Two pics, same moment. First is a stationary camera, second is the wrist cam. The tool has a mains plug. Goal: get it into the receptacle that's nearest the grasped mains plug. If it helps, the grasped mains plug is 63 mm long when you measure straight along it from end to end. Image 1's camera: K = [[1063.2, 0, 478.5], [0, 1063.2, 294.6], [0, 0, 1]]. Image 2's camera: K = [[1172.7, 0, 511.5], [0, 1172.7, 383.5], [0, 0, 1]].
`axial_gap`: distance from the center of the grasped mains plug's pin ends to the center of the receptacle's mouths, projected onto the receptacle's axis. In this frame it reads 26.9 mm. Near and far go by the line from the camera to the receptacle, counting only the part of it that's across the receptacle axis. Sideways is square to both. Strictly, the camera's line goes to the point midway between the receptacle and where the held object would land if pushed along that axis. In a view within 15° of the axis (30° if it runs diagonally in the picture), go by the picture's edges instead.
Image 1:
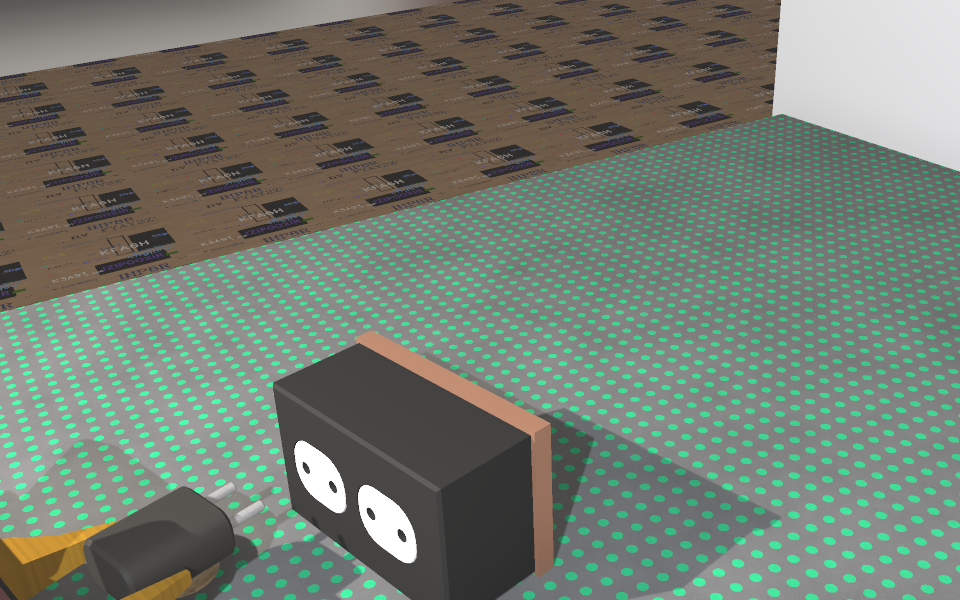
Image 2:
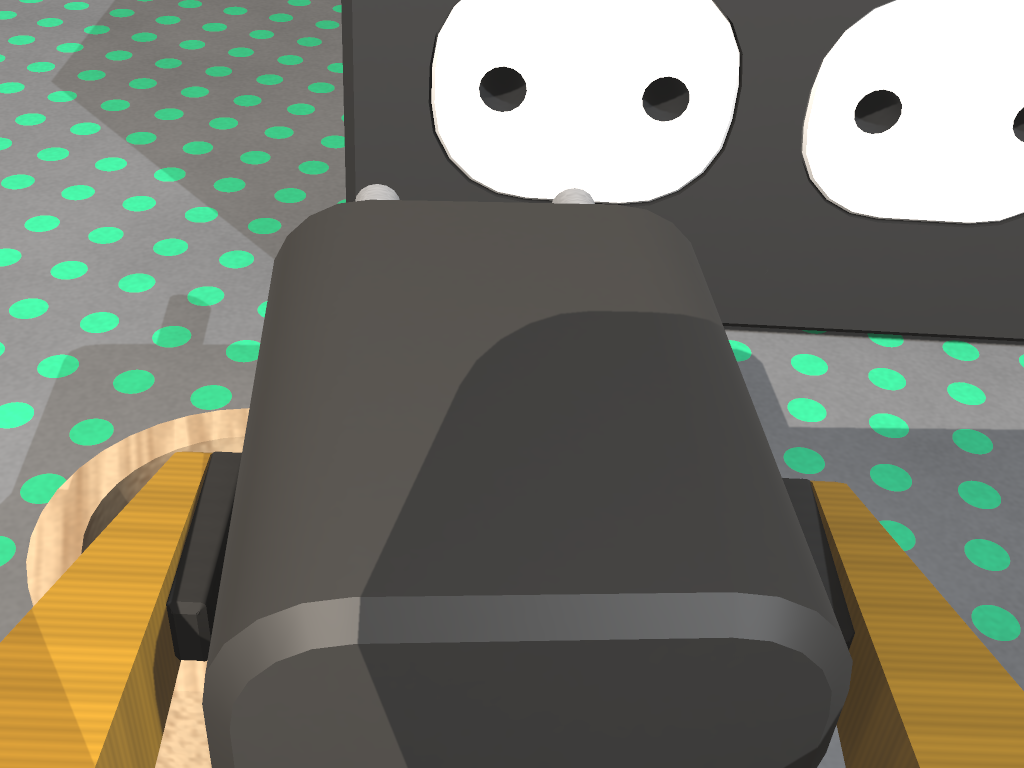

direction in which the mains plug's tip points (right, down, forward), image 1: [0.68, -0.36, 0.64]
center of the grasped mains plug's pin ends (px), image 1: [247, 495]
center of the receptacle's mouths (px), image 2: [584, 94]
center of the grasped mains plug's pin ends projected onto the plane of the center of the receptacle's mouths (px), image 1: [302, 466]

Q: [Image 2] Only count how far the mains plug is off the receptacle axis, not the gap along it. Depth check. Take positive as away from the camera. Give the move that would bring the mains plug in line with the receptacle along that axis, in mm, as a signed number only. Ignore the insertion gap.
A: +0.8
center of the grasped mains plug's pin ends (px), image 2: [475, 203]
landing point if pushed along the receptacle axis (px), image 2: [481, 92]

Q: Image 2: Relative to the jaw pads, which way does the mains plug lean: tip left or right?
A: left
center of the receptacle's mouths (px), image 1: [319, 477]
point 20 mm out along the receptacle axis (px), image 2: [594, 173]
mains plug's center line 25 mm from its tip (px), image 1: [195, 526]

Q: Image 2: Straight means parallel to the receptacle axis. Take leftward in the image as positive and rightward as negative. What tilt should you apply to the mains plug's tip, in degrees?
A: -4°
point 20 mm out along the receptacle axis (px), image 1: [278, 499]

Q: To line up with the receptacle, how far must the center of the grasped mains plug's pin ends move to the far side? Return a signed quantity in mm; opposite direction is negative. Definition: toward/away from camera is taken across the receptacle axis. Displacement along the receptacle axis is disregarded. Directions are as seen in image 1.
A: -9.6
